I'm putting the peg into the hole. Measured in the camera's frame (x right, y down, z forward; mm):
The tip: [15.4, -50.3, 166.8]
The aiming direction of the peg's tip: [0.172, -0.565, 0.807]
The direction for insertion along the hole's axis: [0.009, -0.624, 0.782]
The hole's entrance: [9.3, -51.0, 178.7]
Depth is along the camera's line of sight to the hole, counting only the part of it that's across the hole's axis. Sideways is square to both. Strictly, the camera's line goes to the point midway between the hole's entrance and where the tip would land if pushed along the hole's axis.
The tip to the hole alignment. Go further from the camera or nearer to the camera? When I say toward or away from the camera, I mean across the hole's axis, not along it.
further
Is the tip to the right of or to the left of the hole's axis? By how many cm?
right, 0.7 cm
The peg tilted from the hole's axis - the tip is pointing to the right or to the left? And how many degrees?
right, 9°
